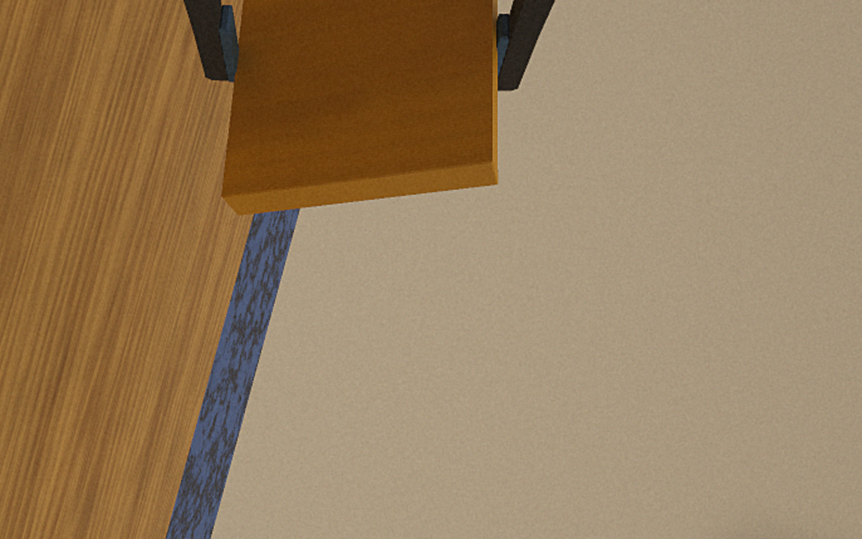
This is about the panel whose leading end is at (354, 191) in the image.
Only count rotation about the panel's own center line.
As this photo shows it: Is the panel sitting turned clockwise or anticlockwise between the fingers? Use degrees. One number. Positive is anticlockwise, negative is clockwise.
18

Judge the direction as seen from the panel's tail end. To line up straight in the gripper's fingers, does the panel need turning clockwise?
No
